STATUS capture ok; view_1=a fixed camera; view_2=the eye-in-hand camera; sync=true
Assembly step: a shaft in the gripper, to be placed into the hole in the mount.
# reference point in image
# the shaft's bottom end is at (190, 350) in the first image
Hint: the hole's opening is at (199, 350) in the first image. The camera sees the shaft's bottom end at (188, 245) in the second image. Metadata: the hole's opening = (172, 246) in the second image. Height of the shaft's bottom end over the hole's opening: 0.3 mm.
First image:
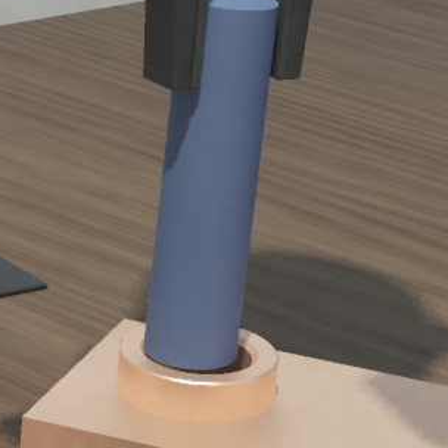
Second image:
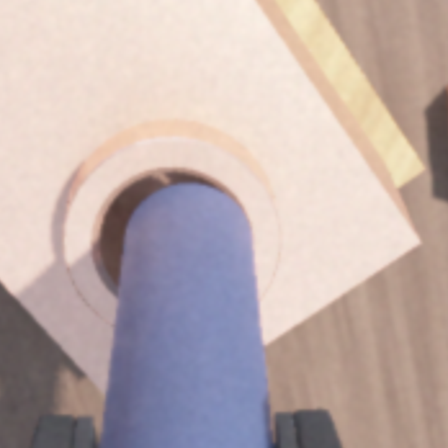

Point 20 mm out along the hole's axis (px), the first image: (207, 265)
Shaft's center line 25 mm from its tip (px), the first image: (202, 244)
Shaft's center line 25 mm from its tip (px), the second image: (188, 314)
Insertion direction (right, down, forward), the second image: [-0.02, -0.56, 0.83]
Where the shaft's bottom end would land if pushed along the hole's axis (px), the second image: (188, 245)
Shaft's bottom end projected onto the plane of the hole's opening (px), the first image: (189, 352)
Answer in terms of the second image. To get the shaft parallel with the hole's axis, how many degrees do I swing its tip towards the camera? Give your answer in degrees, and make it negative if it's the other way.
0
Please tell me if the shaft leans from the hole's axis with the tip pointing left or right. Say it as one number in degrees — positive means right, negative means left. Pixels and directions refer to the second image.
1
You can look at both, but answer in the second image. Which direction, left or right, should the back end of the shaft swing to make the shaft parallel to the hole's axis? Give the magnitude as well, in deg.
1 deg right
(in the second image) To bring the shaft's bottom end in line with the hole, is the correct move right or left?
Left
